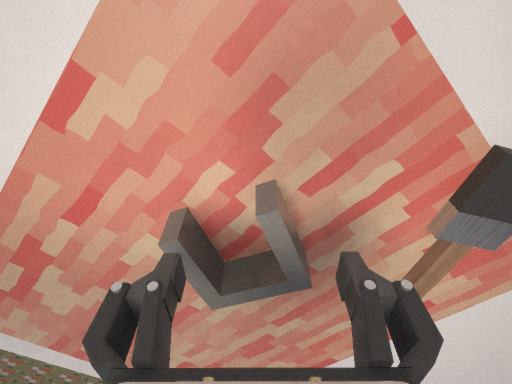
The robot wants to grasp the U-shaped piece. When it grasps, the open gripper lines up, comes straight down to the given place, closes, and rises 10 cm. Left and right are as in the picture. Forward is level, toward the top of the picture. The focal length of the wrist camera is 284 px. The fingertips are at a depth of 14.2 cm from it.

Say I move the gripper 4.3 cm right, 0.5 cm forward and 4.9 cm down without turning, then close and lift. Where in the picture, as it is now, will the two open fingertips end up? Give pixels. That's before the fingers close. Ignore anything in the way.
[267, 198] and [390, 197]

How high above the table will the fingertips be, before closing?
1.8 cm

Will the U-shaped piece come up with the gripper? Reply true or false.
false
